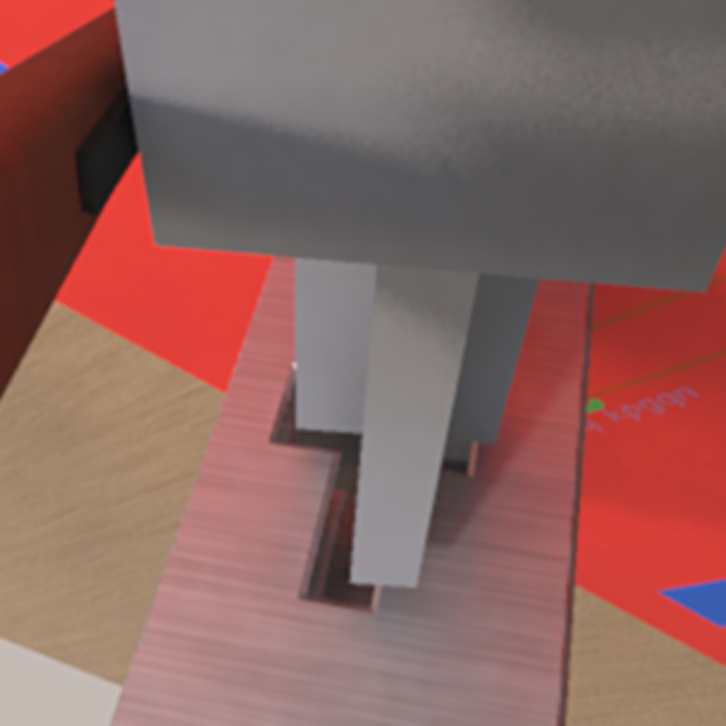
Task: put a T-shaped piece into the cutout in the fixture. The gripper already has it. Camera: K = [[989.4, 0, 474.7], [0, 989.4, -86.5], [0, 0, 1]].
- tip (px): [393, 467]
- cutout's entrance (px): [364, 483]
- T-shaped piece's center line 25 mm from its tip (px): [403, 387]
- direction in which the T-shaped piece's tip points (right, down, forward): [-0.11, 0.78, 0.62]
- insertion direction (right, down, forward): [-0.02, 0.78, 0.63]
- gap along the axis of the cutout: 7 mm
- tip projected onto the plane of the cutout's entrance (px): [394, 487]

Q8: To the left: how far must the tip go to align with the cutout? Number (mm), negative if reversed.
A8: 5

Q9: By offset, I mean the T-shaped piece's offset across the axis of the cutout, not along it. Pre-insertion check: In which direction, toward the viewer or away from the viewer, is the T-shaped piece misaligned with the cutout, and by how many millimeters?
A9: Toward the viewer, 1 mm

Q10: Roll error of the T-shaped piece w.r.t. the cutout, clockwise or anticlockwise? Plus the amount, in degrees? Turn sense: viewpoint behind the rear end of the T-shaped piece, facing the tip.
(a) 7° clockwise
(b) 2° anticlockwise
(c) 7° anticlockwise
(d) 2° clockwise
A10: c

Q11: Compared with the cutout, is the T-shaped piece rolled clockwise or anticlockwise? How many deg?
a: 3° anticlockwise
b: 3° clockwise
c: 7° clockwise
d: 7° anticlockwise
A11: d
